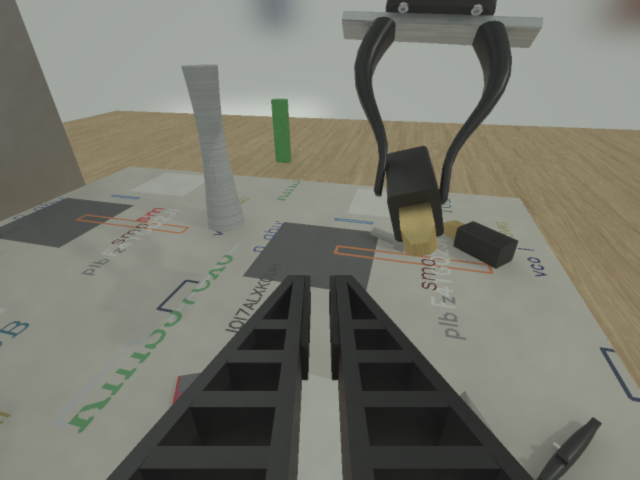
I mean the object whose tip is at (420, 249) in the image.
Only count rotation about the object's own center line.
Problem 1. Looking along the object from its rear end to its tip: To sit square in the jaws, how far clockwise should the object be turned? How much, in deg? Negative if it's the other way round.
-18

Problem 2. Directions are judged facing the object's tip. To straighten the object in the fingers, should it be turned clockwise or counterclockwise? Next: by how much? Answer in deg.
18 deg clockwise

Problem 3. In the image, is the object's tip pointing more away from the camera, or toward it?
toward

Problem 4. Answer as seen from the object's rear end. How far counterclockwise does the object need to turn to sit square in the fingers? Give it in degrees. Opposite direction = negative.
18
